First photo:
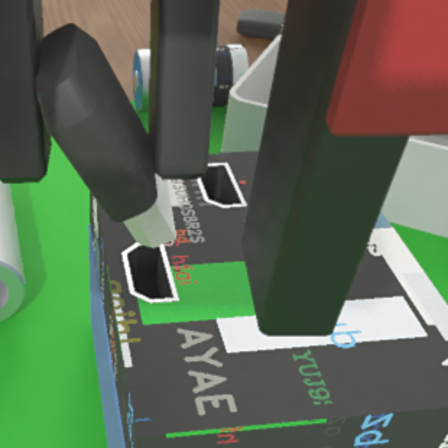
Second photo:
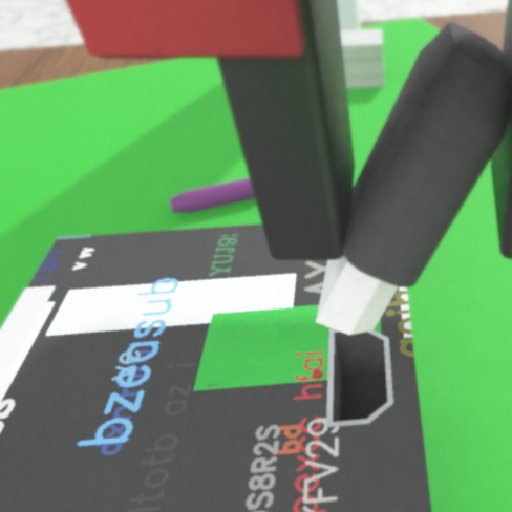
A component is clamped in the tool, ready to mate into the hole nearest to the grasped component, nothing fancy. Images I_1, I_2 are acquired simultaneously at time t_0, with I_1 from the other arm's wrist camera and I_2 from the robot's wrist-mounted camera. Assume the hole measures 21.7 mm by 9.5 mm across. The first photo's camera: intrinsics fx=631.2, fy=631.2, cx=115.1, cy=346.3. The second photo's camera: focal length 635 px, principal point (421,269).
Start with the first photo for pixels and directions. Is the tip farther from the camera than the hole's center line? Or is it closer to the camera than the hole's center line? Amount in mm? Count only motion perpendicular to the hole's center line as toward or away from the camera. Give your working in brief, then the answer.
The first photo: tip at (153,215), hole at (148,271)
The second photo: tip at (349,293), hole at (359,371)
Let g be the gap along the axis, d the offset away from the first photo's camera, and s the offset to the right in the first photo
s ≈ 0.5 mm
In the first photo it looks 13.1 mm out along the axis: 0.77 g + 0.64 d = 13.1
In the second photo it looks 12.9 mm out along the axis: 0.68 g - 0.71 d + 0.2 s = 12.9
Solving: g = 17.8 mm, d = -1.0 mm
=> closer, 1.0 mm
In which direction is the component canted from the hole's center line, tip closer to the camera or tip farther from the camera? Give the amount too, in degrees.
farther, 10 degrees
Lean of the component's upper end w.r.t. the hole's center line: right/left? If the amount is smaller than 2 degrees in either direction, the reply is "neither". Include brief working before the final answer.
Tip at (153,215)
30 mm back along its center line: (92,114)
If it were straight, that would be at (162,89)
The difference has a component of 68.3 px left
At about 4.99 px/mm, that's 68.3 / 4.99 = 13.7 mm
Its upper end leans asin(13.7 / 30) = 27° that way, so its tip points right
=> left
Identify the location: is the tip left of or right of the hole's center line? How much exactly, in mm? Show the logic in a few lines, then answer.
Tip at (153,215), hole at (148,271)
Gap along the axis ≈ 17.9 mm
Pushed straight in, it lands at (149,273)
Its miss has a component of 1.9 px right
Scale that way ≈ 3.91 px/mm
Offset = 1.9 / 3.91 = 0.5 mm
=> right, 0.5 mm
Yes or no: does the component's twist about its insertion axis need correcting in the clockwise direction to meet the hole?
No
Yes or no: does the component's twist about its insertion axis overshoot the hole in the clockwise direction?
Yes
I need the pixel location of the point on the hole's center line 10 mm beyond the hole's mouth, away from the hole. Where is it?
(150,239)
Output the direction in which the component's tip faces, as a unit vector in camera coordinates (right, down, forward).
[0.46, 0.52, 0.72]
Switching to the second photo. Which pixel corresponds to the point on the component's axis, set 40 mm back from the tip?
(466,75)
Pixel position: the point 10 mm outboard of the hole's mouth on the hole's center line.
(354,331)
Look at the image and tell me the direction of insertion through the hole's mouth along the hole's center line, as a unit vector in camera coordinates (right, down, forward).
[0.02, 0.78, 0.62]
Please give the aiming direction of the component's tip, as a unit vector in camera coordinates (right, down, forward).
[-0.45, 0.76, 0.47]
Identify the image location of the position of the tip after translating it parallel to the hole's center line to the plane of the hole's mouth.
(358,367)
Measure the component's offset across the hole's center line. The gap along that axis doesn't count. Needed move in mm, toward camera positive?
1.0 mm
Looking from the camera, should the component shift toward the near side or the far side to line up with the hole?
Near side
